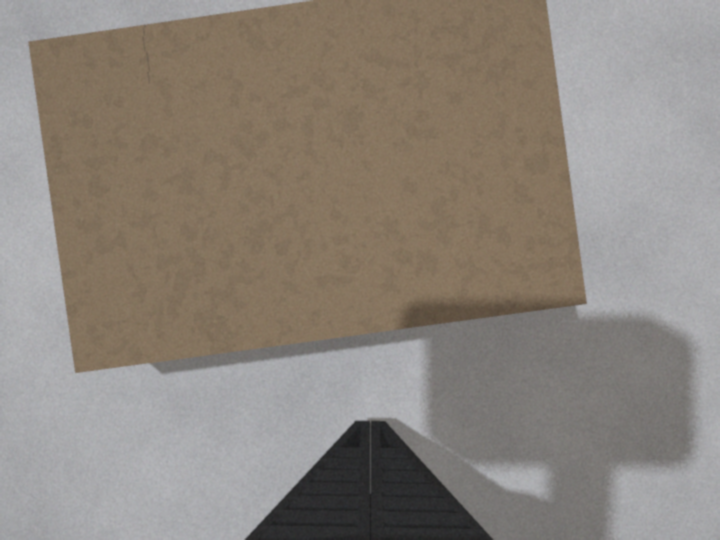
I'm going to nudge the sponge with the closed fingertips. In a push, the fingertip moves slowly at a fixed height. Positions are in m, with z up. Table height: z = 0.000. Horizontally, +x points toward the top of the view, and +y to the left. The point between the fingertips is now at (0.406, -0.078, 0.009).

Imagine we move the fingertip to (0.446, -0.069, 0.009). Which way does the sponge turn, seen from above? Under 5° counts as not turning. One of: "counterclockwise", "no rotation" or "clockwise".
no rotation

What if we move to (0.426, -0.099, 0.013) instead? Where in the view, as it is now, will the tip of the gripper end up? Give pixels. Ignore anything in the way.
(466, 353)

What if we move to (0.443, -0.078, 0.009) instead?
(370, 276)
